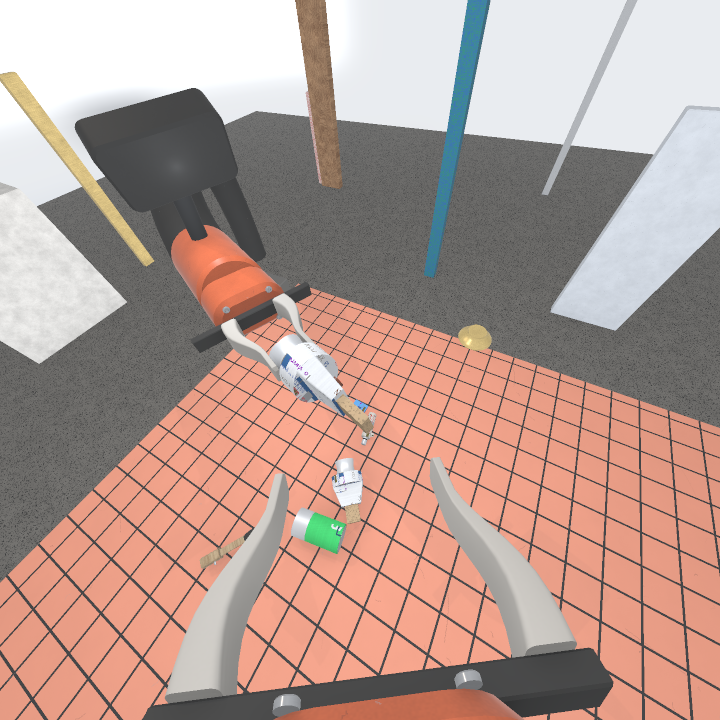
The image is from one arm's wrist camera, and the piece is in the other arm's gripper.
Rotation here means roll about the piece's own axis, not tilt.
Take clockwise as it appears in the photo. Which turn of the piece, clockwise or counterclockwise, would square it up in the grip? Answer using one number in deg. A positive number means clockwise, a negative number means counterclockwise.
11

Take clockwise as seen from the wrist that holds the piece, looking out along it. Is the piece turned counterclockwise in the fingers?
No

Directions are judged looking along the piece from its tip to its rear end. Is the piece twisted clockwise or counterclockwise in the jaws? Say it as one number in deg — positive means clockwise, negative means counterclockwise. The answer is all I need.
-11
